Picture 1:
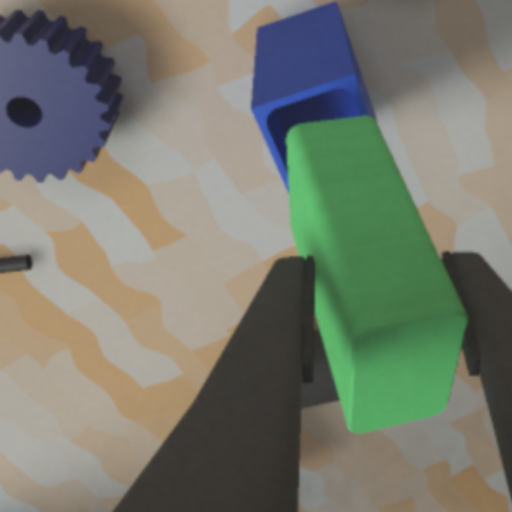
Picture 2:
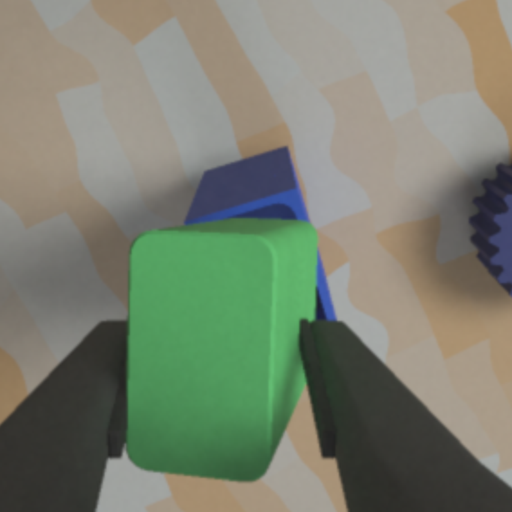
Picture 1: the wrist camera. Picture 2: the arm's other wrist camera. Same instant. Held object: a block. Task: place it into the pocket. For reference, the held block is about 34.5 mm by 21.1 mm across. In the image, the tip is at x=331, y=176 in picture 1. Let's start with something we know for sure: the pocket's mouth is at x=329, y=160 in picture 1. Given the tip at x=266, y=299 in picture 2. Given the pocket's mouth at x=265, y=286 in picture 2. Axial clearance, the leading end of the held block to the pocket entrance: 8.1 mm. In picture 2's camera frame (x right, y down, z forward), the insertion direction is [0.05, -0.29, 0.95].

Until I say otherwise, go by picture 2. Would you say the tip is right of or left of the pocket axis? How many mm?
0.0 mm

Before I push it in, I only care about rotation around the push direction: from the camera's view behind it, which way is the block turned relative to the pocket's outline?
Clockwise

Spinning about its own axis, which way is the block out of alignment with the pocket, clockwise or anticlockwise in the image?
It's out clockwise.

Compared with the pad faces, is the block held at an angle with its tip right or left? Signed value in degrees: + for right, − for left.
+13

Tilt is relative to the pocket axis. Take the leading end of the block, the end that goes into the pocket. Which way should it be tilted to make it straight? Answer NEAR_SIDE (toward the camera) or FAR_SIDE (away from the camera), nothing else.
NEAR_SIDE

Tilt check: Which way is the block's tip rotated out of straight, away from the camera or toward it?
The tip is rotated 13° away from the camera.

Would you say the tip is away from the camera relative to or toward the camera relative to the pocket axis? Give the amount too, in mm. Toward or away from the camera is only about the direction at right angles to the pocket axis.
0.0 mm

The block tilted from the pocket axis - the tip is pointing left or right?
right

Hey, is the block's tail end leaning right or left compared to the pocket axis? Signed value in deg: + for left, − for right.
+9
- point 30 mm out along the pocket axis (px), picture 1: x=338, y=226
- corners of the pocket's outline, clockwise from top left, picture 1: x=260, y=113, x=349, y=83, x=392, y=204, x=312, y=229
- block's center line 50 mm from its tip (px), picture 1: x=392, y=344
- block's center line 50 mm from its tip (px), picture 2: x=211, y=345
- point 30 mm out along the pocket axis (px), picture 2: x=266, y=340
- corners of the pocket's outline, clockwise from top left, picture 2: x=194, y=227, x=291, y=198, x=334, y=343, x=242, y=368
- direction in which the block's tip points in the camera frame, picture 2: [0.22, -0.08, 0.97]
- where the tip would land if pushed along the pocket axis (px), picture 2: x=265, y=286
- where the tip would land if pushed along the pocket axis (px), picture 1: x=329, y=160
